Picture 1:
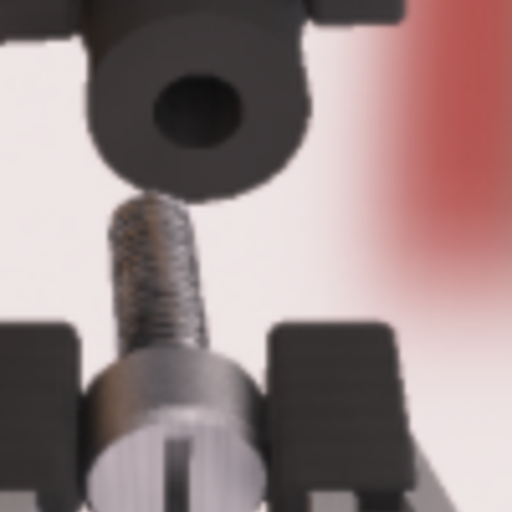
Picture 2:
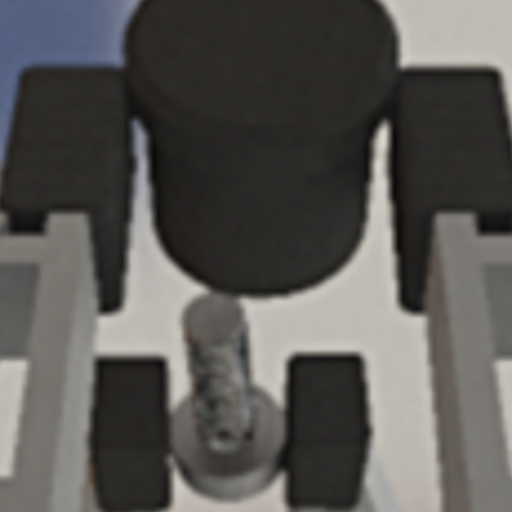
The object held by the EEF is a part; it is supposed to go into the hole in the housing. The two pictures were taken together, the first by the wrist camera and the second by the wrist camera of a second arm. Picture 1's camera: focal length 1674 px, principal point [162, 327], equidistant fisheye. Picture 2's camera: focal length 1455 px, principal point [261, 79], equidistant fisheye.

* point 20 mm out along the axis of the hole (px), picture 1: [207, 230]
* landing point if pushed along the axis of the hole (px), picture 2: [210, 212]

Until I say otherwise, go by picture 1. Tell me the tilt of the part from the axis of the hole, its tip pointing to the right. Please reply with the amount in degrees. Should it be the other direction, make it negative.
-3
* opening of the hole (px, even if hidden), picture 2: [259, 210]

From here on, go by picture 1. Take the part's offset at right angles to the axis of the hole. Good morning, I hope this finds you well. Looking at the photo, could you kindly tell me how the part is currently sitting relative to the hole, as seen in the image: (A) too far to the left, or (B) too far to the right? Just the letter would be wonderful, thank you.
A
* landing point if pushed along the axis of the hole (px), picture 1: [147, 112]
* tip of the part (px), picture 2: [213, 316]
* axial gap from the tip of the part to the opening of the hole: 19 mm
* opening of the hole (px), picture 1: [198, 112]

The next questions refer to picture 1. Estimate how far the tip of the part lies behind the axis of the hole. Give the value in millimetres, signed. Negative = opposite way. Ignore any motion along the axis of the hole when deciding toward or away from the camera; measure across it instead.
0
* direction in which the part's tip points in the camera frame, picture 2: [-0.04, -0.69, -0.72]
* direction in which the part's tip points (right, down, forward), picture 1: [-0.07, -0.64, 0.76]
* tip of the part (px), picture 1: [150, 225]
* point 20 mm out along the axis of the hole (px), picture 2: [258, 318]
